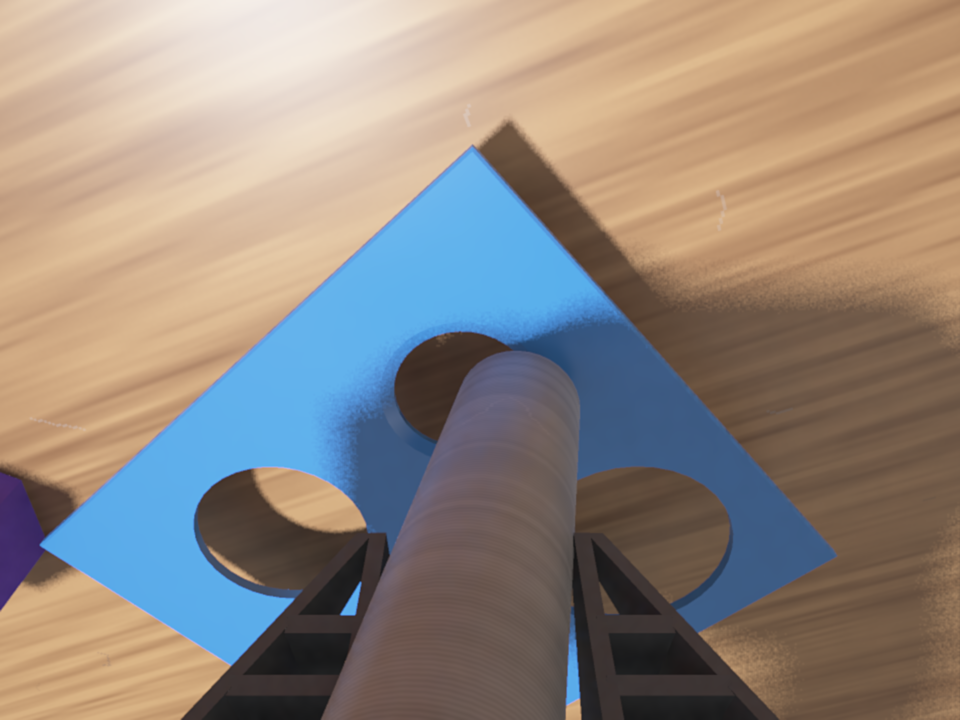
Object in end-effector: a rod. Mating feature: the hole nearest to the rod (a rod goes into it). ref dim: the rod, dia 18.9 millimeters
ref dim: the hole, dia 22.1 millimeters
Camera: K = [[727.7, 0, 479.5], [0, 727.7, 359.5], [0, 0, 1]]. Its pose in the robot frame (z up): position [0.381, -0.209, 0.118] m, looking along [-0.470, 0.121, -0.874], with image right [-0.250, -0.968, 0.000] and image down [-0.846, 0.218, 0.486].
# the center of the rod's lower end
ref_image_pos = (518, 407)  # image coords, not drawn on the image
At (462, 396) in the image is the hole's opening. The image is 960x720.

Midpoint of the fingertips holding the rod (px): (480, 544)
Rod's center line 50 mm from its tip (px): (464, 645)
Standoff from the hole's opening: 3.3 mm
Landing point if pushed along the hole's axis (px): (517, 396)
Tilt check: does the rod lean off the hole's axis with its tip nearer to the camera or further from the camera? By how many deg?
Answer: Further, 7 degrees
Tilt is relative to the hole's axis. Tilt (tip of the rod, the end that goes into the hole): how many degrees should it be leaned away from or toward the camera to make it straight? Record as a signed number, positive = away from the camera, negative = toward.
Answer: -7°
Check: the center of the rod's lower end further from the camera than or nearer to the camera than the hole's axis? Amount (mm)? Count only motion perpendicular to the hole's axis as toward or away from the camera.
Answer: Further, 0.3 mm
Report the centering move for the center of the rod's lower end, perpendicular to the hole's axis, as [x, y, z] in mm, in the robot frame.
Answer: [2.2, 8.4, 0.0]
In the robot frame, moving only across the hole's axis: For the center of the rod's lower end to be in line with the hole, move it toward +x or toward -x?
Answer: +x
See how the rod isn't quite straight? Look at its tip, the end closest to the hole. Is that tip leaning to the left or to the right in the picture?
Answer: Right
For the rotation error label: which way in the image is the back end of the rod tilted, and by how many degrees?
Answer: Left, 8°
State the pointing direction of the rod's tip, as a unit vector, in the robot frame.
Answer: [-0.15, -0.11, -0.98]
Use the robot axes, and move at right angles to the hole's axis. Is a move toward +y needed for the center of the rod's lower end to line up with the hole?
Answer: Yes
